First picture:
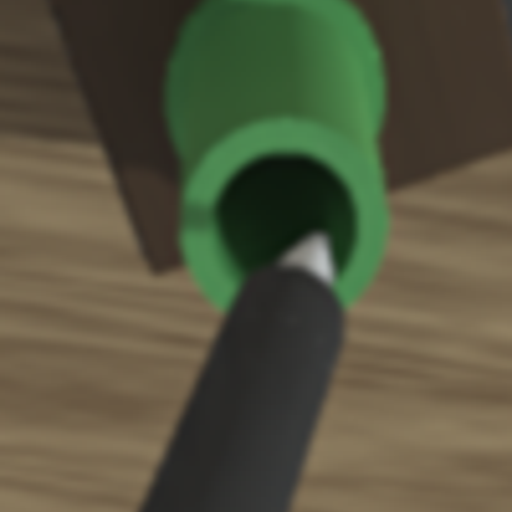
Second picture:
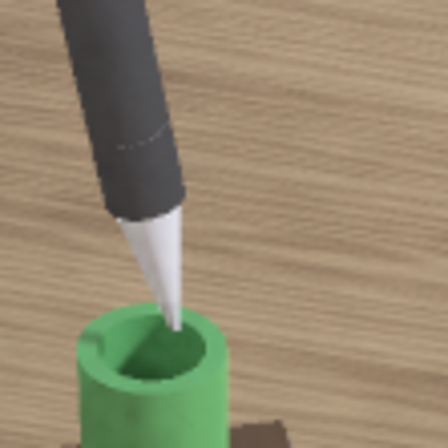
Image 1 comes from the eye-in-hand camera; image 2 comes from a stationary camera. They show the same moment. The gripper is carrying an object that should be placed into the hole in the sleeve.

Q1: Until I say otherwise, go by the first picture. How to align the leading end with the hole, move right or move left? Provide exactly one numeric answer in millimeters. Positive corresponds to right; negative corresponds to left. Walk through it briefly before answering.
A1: Leading end at [318, 240], hole at [284, 228]
Gap along the axis ≈ 3.1 mm
Pushed straight in, it lands at [317, 227]
Its miss has a component of 33.1 px right
Scale that way ≈ 11.24 px/mm
Offset = 33.1 / 11.24 = 2.9 mm
Final answer: -2.9
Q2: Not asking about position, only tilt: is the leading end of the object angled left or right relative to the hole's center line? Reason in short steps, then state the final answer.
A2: Leading end at [318, 240]
50 mm back along its center line: [223, 491]
If it were straight, that would be at [346, 493]
The difference has a component of 122.1 px left
At about 14.37 px/mm, that's 122.1 / 14.37 = 8.5 mm
Its tail end leans asin(8.5 / 50) = 10° that way, so its leading end points right
Final answer: right
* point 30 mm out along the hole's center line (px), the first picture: [294, 362]
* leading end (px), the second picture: [175, 329]
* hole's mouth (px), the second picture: [151, 347]
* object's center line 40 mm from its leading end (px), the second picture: [110, 46]
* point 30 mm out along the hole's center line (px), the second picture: [146, 141]
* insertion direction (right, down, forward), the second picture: [-0.05, 0.73, 0.68]
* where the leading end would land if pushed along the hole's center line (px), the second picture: [175, 349]
